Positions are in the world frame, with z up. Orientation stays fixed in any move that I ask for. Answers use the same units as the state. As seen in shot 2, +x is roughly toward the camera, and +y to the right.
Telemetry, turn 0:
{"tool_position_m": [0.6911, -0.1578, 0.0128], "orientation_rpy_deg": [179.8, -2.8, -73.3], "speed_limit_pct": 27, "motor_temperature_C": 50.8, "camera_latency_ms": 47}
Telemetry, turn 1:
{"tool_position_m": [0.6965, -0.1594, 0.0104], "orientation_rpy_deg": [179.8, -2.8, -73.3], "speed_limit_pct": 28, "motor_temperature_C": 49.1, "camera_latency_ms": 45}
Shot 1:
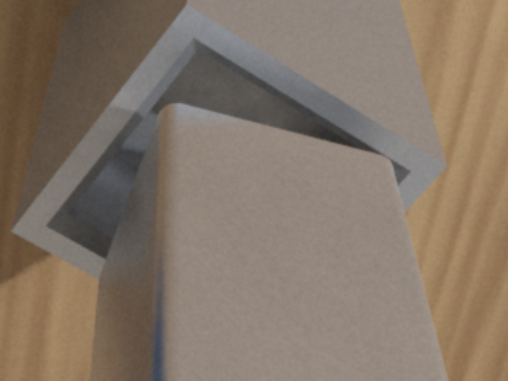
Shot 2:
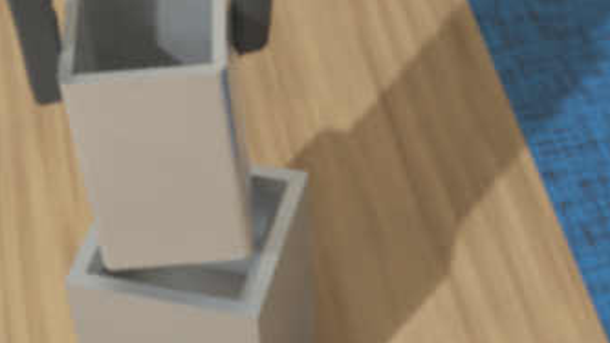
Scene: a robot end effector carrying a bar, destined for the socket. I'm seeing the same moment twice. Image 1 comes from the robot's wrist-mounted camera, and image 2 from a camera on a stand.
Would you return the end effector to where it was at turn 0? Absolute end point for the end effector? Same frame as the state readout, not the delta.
[0.6911, -0.1578, 0.0128]
